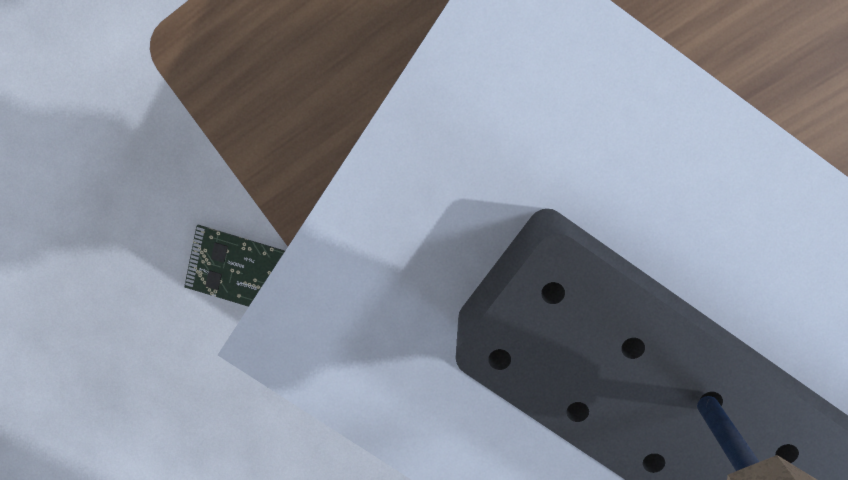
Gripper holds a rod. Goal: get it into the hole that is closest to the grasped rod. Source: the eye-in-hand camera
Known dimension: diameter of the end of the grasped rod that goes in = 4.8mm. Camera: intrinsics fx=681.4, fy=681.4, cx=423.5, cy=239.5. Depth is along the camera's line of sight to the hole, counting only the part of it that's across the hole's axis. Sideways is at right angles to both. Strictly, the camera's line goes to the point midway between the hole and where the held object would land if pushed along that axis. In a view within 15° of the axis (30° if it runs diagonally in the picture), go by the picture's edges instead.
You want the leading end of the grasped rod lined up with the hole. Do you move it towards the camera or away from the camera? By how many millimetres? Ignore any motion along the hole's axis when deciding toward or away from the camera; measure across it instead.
Away, 1.1 mm
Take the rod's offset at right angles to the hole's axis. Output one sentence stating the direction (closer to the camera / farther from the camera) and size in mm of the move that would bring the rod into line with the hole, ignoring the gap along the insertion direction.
Move it 1.1 mm farther from the camera.
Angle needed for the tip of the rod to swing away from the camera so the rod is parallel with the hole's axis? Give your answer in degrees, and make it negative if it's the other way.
-2
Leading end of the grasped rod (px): [707, 405]
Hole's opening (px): [711, 401]
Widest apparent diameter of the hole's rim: 24 px
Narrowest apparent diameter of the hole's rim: 20 px
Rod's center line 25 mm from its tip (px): [747, 466]
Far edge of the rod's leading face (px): [713, 413]
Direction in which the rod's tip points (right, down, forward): [0.09, -0.24, 0.97]
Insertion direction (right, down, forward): [0.08, -0.27, 0.96]
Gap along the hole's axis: 2.3 mm
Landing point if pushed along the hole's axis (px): [704, 400]
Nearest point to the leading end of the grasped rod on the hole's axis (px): [714, 406]
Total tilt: 2 degrees
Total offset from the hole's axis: 1.5 mm
